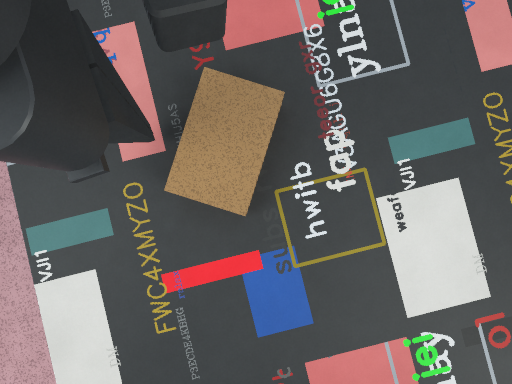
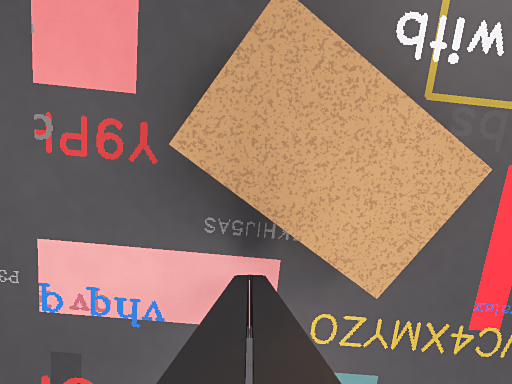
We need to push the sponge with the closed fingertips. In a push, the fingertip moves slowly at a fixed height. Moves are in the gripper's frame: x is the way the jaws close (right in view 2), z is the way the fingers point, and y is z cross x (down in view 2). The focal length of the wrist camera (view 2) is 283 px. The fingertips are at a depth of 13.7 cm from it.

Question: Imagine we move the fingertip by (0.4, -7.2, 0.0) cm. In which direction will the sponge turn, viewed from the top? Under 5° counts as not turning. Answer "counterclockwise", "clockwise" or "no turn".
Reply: clockwise

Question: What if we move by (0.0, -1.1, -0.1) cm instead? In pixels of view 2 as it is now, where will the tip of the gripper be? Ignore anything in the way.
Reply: (250, 259)

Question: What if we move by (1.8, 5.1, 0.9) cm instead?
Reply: (281, 357)
